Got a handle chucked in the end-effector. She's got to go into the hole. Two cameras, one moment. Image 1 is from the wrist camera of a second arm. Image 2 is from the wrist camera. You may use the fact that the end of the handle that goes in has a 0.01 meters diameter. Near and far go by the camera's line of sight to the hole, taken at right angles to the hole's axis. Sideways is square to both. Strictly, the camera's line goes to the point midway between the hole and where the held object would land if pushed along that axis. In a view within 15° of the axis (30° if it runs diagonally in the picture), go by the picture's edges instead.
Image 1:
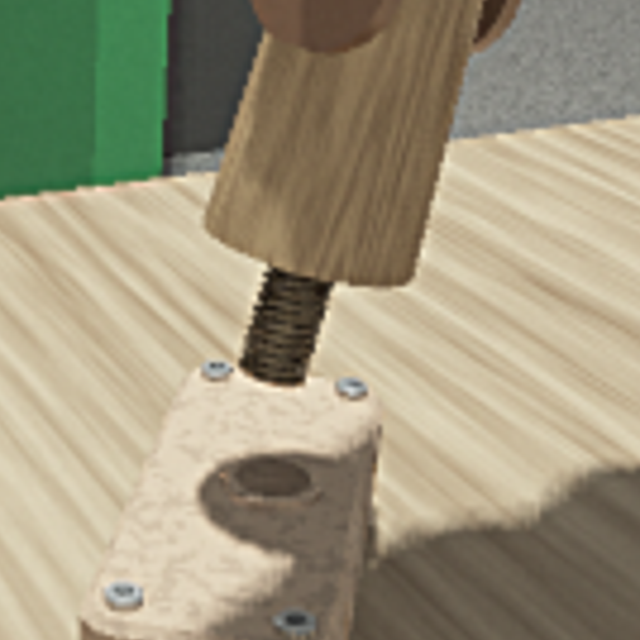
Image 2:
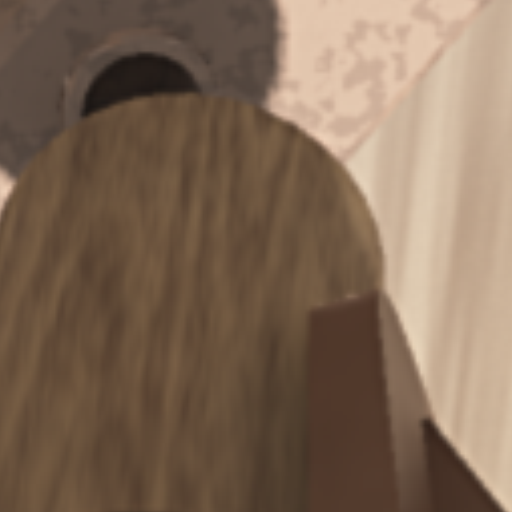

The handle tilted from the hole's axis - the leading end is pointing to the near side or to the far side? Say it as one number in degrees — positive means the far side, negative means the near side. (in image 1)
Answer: -7
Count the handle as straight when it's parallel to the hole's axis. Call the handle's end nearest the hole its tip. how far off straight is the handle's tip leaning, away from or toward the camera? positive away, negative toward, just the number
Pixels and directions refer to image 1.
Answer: -7°
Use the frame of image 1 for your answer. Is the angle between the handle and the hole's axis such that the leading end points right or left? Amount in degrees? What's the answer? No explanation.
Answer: left, 11°
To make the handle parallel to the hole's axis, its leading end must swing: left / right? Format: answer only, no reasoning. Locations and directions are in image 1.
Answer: right
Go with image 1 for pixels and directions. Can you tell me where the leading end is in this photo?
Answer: (270, 374)
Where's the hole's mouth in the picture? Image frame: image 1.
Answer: (272, 477)
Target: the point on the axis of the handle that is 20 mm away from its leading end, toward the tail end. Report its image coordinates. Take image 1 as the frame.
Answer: (310, 238)
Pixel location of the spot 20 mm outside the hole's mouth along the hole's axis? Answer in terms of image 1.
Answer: (283, 351)
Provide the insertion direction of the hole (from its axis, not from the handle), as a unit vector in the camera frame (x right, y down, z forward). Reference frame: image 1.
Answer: [-0.01, 0.89, 0.45]
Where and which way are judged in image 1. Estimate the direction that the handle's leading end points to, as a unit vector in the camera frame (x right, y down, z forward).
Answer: [-0.22, 0.91, 0.36]
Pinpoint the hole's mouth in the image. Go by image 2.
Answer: (142, 111)
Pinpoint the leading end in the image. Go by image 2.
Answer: (196, 184)
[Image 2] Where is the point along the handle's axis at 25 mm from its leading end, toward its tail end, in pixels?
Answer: (183, 317)
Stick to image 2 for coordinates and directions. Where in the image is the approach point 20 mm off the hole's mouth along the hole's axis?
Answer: (184, 198)
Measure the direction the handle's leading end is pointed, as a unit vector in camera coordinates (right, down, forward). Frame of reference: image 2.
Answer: [0.00, -0.36, 0.93]
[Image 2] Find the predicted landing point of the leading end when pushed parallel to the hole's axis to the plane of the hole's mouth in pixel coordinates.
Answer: (160, 112)
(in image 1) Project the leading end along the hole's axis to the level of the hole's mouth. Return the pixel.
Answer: (262, 479)
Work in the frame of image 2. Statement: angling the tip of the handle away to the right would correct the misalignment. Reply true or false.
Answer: false
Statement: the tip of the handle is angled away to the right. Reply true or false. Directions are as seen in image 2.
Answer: true
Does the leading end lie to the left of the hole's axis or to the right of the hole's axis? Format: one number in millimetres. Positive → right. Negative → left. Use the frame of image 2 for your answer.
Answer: 1
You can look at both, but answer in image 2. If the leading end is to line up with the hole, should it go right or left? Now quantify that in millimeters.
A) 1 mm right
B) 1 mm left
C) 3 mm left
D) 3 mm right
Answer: B
